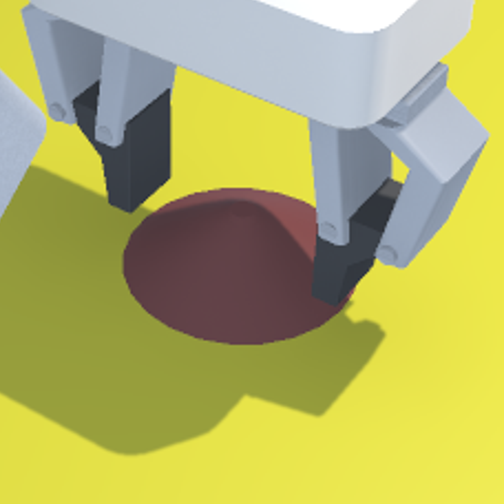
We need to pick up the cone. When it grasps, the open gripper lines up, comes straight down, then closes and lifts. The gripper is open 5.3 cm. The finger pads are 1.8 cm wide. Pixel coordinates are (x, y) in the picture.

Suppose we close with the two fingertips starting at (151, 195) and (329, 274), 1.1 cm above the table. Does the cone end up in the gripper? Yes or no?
No
